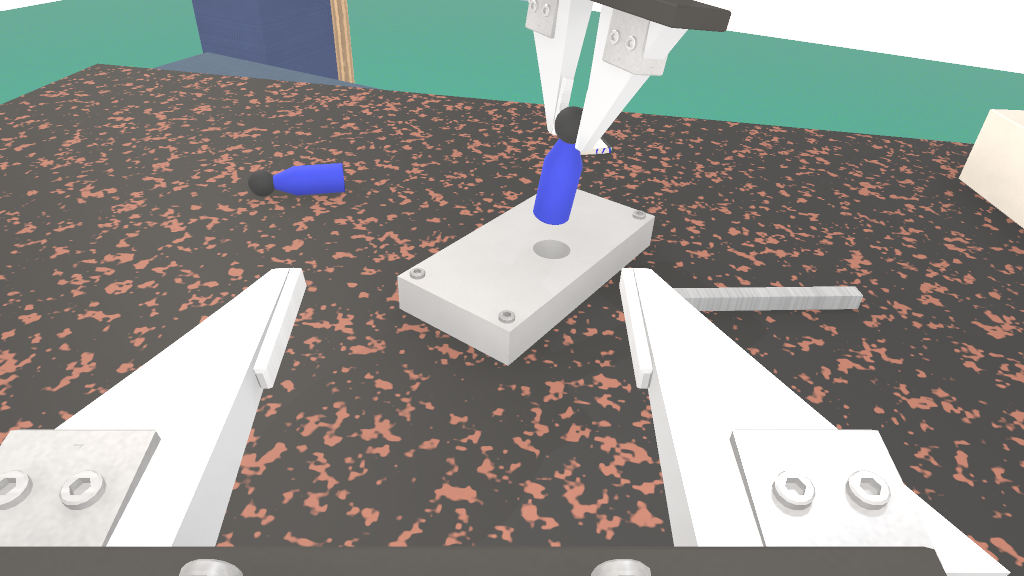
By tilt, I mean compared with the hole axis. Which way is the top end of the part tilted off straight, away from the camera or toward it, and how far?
Toward the camera, 7 degrees

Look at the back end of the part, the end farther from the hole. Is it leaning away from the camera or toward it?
Toward it

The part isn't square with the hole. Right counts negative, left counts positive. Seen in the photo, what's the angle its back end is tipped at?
-7°

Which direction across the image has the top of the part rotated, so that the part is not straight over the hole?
Right

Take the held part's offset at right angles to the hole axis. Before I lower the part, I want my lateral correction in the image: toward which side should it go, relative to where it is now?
The right.

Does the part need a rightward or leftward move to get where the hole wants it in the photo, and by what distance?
Rightward, 2 mm
